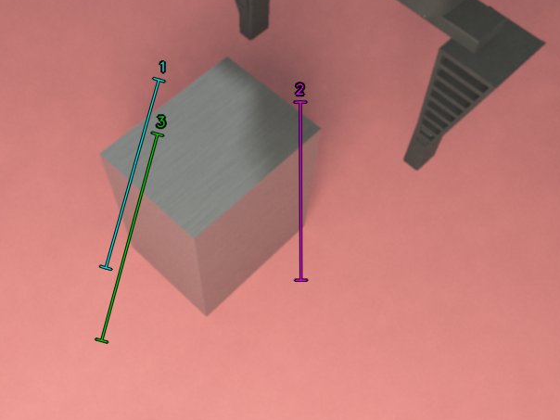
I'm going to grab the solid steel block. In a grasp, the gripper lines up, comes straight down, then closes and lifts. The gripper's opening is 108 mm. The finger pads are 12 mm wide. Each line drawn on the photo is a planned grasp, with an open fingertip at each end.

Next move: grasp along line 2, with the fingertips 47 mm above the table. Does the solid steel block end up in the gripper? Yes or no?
No
